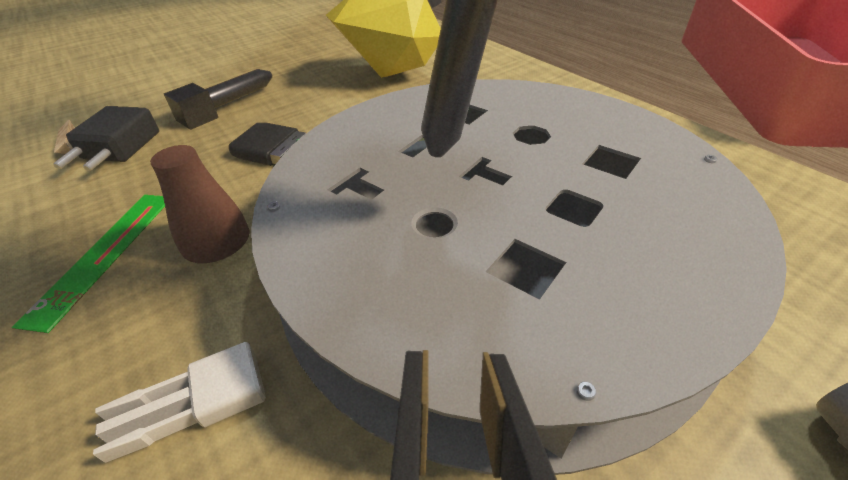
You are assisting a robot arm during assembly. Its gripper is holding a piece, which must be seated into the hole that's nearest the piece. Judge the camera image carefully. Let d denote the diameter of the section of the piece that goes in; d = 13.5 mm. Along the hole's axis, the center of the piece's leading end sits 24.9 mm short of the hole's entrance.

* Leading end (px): (435, 153)
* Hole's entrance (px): (434, 222)
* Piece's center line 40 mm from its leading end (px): (464, 29)
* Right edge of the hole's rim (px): (453, 222)
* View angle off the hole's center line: 48.3°
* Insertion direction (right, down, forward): [0.03, 0.72, 0.69]
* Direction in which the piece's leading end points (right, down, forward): [-0.18, 0.73, 0.66]
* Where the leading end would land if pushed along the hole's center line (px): (436, 209)
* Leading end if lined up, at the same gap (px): (433, 165)

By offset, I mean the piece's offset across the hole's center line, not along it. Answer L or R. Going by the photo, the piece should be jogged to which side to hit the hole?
L

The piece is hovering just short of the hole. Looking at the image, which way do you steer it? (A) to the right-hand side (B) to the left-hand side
B

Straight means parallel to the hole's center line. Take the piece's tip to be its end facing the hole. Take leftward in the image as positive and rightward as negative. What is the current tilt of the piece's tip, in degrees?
12.4°

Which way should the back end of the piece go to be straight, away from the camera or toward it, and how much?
Toward the camera, 2.2 degrees.

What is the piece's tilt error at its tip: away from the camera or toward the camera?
The tip is off by 2.2° toward the camera.

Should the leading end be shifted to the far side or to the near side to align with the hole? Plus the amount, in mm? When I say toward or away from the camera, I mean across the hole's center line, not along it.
Near side, 7 mm

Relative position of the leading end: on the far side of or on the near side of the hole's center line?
Far side
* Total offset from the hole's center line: 7 mm
